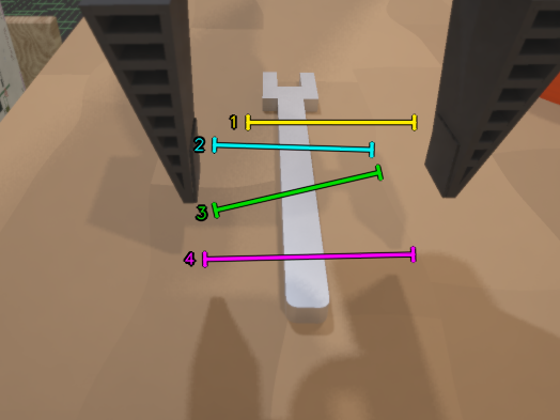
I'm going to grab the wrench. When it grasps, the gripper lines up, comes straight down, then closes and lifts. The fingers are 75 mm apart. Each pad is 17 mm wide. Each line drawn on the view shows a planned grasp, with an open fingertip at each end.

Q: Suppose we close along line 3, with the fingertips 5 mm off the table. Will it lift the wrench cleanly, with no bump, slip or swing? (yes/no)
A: yes
